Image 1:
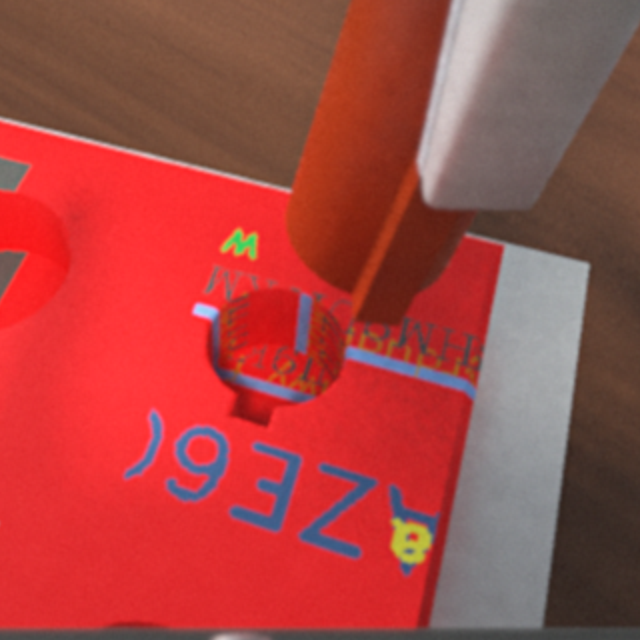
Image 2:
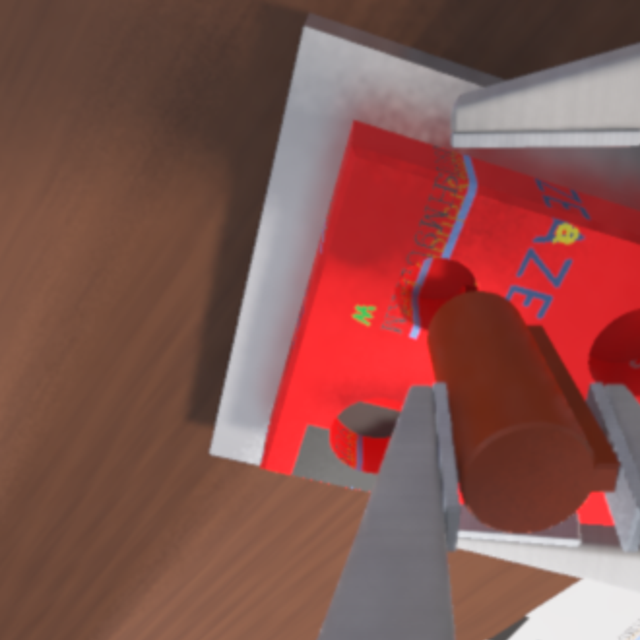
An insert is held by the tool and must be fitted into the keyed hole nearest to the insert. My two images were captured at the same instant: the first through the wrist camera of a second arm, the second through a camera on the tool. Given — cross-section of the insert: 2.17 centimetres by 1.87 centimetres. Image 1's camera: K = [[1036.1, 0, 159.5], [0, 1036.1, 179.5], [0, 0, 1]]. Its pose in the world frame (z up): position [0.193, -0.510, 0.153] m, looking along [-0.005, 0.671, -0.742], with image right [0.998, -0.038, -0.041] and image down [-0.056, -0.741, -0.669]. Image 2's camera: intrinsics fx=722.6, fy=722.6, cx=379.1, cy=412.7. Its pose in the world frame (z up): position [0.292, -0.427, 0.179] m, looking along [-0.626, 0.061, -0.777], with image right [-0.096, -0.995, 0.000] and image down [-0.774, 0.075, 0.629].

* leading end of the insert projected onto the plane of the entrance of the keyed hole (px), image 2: (461, 262)
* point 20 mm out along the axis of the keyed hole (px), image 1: (283, 252)
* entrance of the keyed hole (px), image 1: (276, 342)
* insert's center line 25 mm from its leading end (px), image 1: (434, 72)
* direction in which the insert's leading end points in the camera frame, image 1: [-0.10, 0.63, 0.77]
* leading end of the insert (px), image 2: (475, 336)
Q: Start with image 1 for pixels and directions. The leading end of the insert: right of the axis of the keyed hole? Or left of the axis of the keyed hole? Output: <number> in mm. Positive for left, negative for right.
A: -9.3
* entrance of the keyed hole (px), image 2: (437, 296)
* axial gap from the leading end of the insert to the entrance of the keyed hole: 30.4 mm
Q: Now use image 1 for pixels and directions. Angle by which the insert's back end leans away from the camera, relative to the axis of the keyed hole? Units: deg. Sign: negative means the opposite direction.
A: -1
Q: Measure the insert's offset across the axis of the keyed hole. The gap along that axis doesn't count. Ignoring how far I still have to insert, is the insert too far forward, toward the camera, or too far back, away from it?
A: It's too far forward.
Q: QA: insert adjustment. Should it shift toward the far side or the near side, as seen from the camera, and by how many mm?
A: Far side, 3.7 mm
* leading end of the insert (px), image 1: (366, 231)
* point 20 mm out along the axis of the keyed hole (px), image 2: (443, 344)
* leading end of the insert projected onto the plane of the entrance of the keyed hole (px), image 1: (342, 375)
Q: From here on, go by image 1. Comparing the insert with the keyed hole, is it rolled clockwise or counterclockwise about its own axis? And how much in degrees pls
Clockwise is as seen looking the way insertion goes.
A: counterclockwise, 17 deg
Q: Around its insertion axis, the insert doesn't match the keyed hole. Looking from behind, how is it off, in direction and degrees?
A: Counter-clockwise by 17°
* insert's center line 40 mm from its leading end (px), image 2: (518, 454)
